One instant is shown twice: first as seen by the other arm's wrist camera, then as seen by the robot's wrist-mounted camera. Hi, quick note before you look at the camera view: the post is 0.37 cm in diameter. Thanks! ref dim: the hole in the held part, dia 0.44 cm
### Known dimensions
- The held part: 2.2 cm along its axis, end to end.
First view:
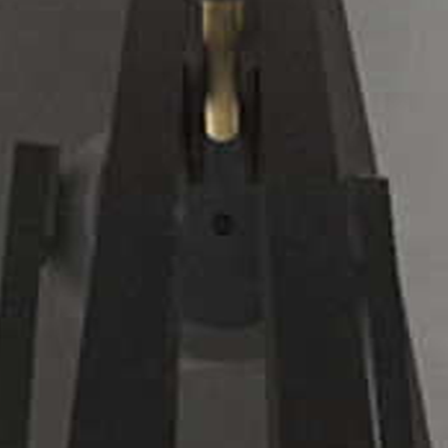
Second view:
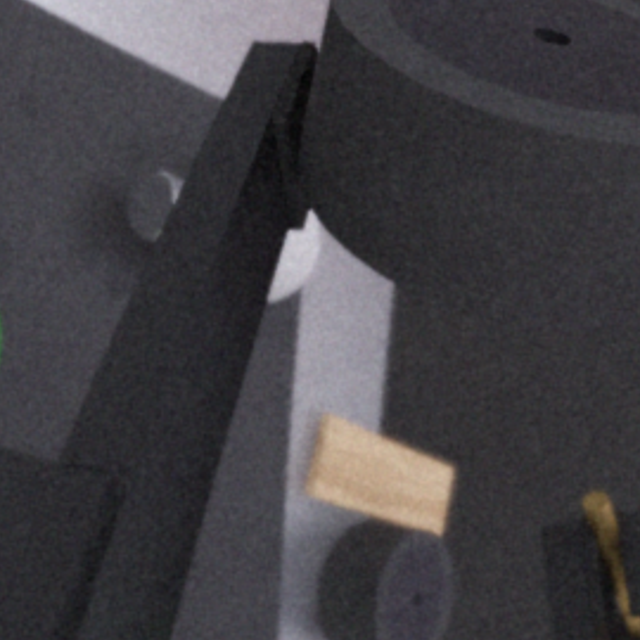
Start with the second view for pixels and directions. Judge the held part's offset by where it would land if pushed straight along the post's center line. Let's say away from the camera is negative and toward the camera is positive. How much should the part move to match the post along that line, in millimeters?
+3.8 mm
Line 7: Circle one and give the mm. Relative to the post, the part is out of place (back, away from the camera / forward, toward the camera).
Back, away from the camera, 3.8 mm
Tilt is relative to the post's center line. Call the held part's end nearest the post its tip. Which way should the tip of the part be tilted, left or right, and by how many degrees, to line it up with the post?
Right, 29 degrees
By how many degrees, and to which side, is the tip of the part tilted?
29° to the left
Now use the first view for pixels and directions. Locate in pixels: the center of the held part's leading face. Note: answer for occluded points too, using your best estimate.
(223, 224)
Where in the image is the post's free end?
(221, 127)
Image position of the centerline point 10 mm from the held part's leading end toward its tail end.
(196, 233)
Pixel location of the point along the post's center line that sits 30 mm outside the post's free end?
(221, 201)
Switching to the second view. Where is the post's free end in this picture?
(595, 501)
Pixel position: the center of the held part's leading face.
(503, 202)
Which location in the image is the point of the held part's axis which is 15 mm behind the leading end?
(536, 90)
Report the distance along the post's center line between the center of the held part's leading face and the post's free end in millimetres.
54.4 mm
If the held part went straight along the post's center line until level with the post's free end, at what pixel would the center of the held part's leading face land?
(593, 482)
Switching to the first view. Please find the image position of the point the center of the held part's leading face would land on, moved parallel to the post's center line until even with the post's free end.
(223, 99)
